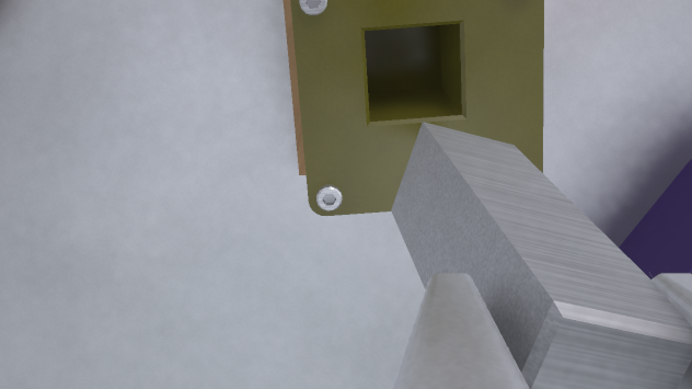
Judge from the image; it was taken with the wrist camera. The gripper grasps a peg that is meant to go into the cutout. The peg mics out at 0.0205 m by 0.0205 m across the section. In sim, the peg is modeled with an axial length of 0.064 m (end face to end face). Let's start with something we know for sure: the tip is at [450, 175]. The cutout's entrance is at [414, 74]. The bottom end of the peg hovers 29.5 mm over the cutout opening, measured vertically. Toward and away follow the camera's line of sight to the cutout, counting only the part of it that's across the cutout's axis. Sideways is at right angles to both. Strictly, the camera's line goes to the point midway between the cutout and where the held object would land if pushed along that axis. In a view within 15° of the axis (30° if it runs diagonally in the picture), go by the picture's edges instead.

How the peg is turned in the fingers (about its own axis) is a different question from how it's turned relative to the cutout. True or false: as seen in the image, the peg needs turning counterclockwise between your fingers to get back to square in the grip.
True
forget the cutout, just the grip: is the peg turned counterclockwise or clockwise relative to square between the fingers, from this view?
clockwise
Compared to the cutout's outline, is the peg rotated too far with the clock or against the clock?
with
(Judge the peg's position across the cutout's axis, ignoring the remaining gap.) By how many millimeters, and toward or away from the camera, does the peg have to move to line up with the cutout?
14.9 mm toward the camera.
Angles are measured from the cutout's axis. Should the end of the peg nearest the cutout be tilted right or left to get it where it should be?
right
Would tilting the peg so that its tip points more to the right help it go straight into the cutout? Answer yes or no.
yes
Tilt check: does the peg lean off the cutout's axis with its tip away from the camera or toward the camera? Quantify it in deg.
4.9° toward
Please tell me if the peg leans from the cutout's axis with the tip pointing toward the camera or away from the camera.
Toward
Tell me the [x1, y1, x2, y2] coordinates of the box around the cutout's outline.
[364, 24, 462, 123]
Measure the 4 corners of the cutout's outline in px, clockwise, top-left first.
[364, 31], [460, 24], [462, 116], [370, 123]
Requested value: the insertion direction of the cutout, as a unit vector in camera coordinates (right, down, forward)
[0.00, -0.25, 0.97]
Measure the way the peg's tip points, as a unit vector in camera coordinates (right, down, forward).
[-0.10, -0.29, 0.95]
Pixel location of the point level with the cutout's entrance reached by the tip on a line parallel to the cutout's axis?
[428, 132]
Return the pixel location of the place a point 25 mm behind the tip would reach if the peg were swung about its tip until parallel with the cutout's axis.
[478, 229]
